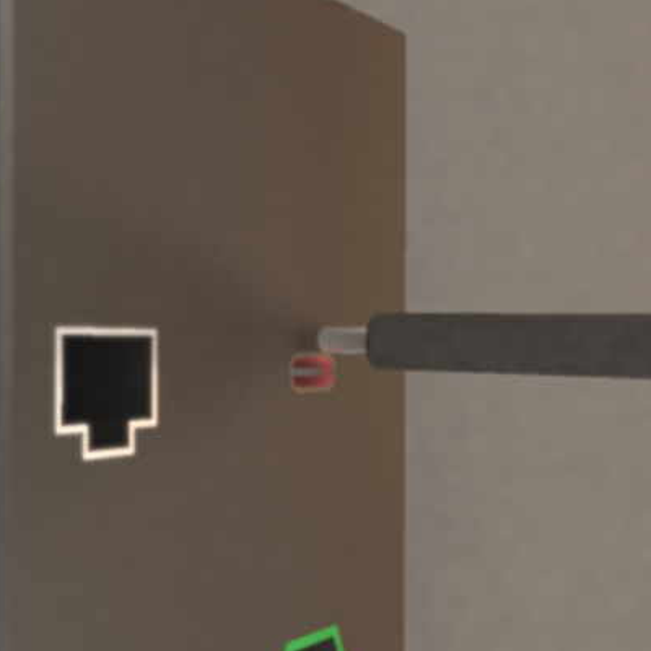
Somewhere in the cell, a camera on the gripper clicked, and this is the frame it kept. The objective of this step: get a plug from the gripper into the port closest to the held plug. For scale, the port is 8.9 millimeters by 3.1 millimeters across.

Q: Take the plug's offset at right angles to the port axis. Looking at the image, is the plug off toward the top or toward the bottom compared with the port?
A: It's off toward the top of the image.
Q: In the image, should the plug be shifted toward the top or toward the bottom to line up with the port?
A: Toward the bottom
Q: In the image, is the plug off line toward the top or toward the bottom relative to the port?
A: Toward the top
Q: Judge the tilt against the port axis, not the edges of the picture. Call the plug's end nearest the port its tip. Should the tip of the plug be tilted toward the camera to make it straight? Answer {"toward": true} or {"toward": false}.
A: {"toward": true}
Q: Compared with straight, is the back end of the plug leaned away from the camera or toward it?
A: Toward the camera
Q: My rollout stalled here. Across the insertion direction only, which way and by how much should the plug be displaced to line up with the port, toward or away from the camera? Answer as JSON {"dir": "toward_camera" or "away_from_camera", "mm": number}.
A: {"dir": "toward_camera", "mm": 2.1}
